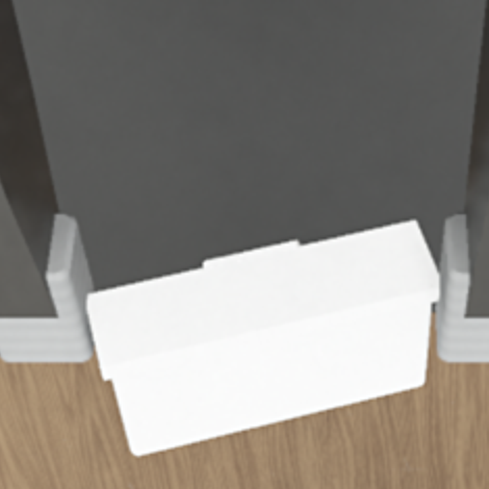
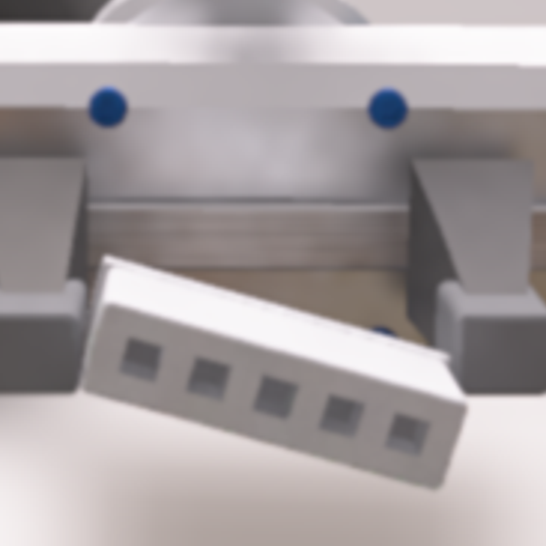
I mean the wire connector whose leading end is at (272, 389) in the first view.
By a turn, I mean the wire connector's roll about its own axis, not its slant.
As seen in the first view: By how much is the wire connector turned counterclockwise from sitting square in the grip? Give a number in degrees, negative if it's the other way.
+16
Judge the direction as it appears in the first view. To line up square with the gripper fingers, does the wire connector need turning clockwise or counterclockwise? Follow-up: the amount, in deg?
clockwise, 16 degrees
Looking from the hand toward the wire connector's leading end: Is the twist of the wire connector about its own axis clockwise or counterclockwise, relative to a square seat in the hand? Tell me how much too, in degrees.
counterclockwise, 16 degrees
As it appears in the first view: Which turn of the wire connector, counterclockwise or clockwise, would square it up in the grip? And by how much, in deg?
clockwise, 16 degrees
